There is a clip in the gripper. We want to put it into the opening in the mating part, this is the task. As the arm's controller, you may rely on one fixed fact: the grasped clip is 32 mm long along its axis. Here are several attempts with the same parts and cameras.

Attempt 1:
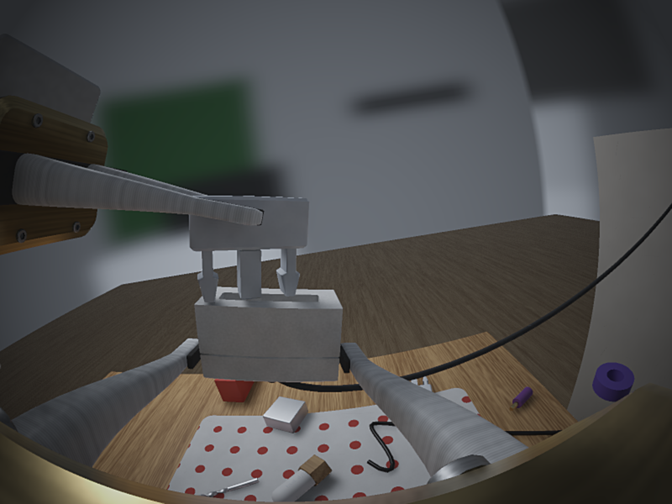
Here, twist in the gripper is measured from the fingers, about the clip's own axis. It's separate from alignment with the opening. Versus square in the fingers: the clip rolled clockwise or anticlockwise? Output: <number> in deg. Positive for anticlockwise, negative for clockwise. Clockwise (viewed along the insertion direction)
+19
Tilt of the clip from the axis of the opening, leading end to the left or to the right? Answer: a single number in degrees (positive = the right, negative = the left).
0
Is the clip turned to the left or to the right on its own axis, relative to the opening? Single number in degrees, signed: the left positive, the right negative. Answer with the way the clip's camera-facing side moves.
-19
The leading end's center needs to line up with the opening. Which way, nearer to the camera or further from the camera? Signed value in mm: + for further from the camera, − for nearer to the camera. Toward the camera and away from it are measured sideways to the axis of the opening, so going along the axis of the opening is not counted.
+1
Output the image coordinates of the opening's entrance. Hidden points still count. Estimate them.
[269, 297]
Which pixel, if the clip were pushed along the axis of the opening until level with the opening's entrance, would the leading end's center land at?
[249, 298]

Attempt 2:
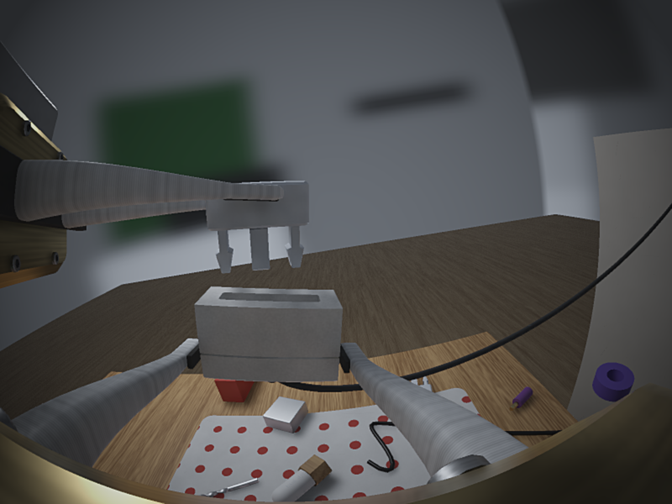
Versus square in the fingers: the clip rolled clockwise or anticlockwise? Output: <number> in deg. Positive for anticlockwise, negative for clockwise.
-16
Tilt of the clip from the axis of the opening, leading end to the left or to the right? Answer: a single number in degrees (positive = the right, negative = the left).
+4
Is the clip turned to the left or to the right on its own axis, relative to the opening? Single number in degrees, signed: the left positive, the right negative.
-9
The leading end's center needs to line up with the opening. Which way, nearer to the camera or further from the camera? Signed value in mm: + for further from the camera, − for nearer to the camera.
-17
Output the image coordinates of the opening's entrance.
[269, 297]
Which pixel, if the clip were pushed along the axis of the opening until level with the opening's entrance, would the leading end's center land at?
[260, 284]

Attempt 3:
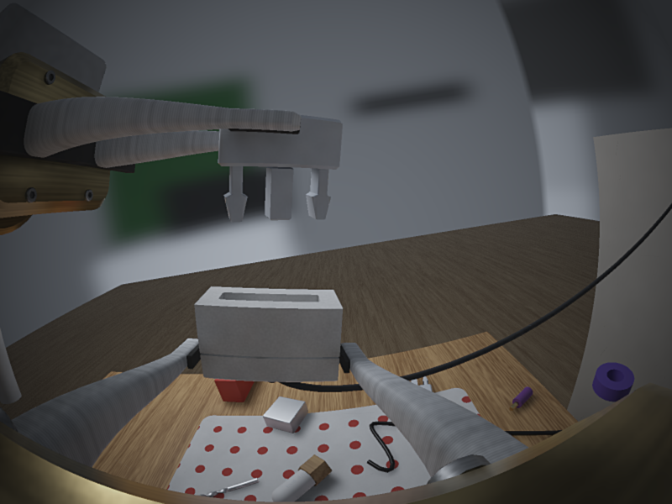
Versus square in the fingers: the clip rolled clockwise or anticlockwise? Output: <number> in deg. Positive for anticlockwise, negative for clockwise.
+17
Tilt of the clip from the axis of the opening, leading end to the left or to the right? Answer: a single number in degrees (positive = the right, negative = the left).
0
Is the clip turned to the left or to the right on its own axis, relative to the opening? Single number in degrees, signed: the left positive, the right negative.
-17
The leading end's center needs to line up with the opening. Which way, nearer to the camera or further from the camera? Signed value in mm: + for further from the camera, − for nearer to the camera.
+2
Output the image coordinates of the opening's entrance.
[269, 297]
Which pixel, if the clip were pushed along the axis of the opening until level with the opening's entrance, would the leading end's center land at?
[276, 298]

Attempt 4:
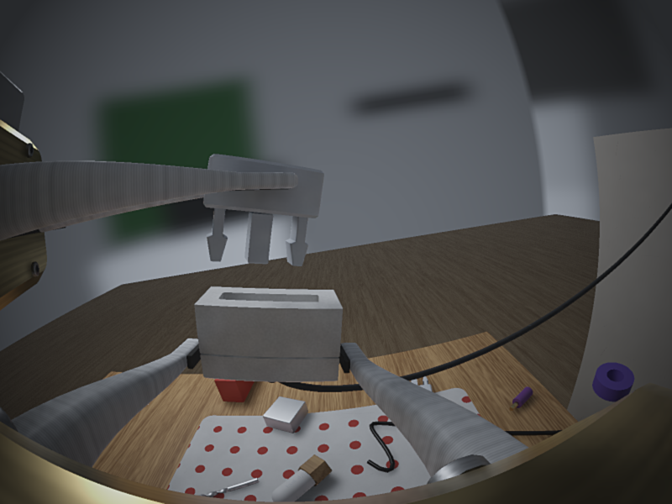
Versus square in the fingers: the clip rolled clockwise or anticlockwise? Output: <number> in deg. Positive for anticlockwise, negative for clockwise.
-11
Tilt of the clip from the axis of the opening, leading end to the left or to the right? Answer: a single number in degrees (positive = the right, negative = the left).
-5
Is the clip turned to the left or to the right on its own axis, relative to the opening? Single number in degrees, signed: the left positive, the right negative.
-17
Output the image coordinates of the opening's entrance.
[269, 297]
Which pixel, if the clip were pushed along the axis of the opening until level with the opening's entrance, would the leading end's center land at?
[256, 296]

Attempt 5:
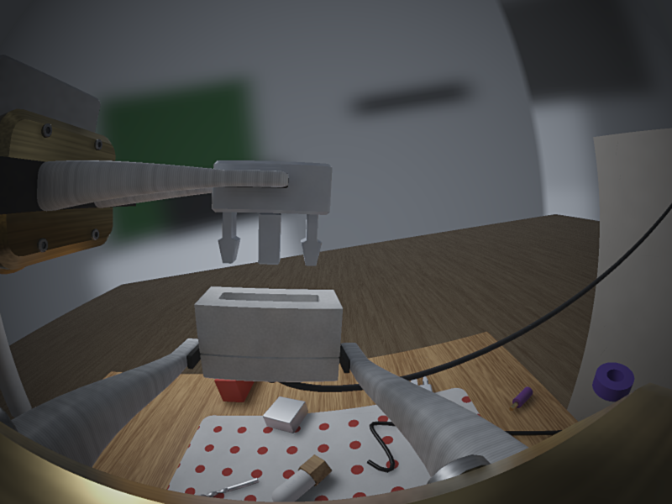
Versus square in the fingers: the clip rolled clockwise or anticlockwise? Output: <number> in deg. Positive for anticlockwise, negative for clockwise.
0
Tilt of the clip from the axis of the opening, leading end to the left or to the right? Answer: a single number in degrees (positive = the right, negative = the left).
0
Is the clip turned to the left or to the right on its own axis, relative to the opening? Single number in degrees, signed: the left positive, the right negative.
0
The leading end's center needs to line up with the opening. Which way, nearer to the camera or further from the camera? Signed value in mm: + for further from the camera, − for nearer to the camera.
0
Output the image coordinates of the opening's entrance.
[269, 297]
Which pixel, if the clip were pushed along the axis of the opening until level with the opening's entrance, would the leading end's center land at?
[269, 297]

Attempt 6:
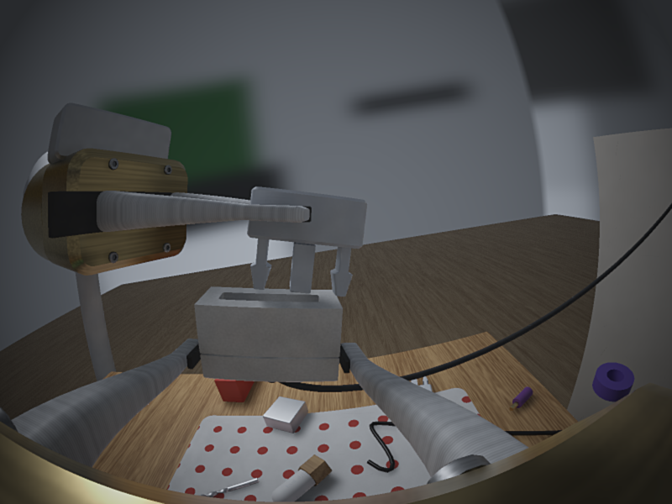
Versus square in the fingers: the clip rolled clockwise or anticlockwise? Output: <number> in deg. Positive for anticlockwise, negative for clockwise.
+24
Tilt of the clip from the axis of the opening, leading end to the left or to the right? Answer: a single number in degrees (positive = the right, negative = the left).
-4
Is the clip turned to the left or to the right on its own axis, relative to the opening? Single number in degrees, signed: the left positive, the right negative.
-1
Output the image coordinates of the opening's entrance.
[269, 297]
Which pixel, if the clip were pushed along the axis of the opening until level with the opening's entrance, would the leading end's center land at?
[299, 298]

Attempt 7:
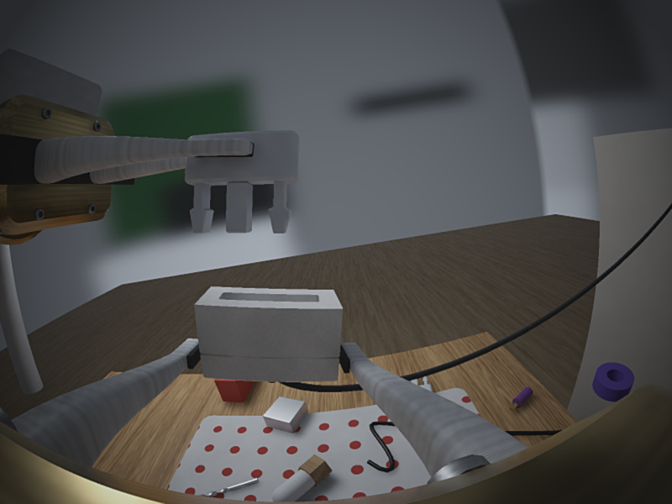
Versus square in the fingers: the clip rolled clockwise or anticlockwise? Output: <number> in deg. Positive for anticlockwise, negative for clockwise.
-1
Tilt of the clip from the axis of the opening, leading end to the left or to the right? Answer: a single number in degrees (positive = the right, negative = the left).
+1
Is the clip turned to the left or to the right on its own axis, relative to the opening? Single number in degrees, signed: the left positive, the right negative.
+5
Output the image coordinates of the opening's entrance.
[269, 297]
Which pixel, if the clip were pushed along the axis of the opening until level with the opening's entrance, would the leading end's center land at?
[240, 296]

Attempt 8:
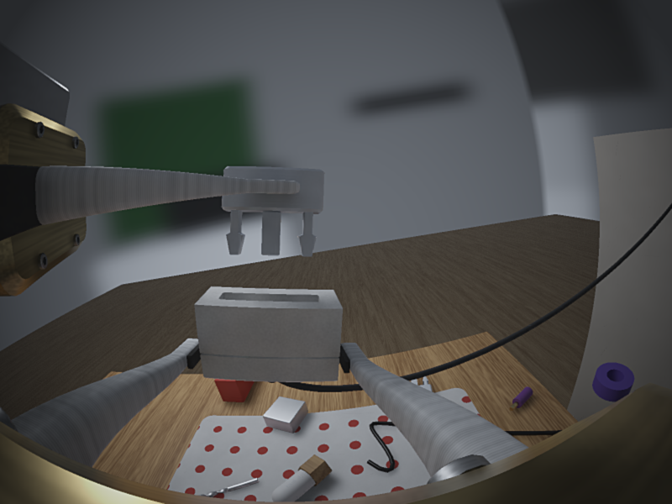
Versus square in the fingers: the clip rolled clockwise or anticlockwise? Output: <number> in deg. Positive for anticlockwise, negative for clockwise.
-19
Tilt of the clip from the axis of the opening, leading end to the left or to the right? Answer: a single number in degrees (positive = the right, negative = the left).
0
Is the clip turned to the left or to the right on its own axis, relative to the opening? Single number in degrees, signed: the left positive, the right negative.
-2
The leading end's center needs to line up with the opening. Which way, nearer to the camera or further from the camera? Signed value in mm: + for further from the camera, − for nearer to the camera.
-13
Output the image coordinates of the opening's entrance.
[269, 297]
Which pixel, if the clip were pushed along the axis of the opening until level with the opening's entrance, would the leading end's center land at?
[270, 286]
